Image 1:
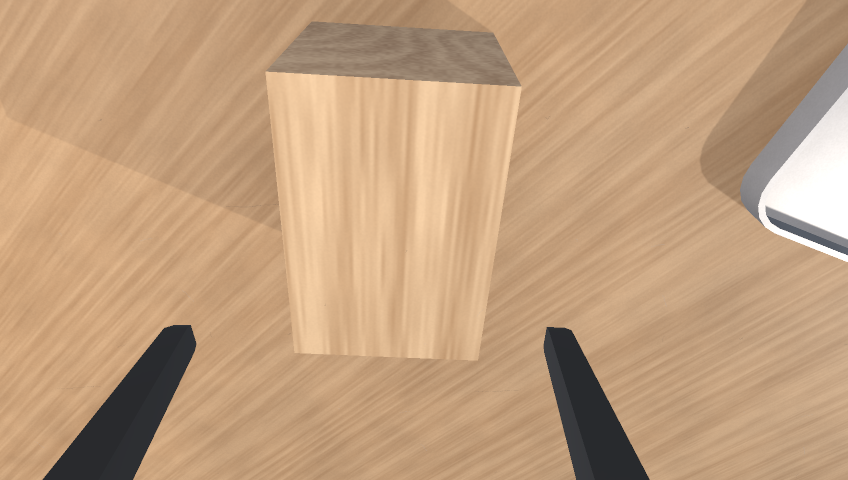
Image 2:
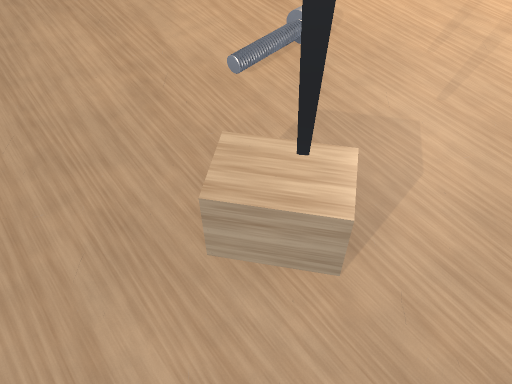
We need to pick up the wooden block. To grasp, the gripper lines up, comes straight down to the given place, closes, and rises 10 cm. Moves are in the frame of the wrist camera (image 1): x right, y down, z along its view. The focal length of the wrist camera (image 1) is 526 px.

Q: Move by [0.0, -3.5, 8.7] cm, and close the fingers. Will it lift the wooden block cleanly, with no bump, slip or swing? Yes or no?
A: Yes

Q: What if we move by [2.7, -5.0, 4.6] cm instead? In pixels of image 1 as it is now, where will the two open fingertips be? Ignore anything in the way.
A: [358, 129] and [601, 131]

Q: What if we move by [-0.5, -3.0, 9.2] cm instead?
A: [289, 209] and [474, 210]

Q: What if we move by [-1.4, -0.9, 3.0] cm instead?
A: [190, 276] and [463, 277]

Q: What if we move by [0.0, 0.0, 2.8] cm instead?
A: [242, 314] and [519, 316]

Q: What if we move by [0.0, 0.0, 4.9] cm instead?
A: [268, 304] and [506, 305]

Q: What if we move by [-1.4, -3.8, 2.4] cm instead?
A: [179, 158] and [466, 161]

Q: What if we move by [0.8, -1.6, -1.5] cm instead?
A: [203, 254] and [614, 256]
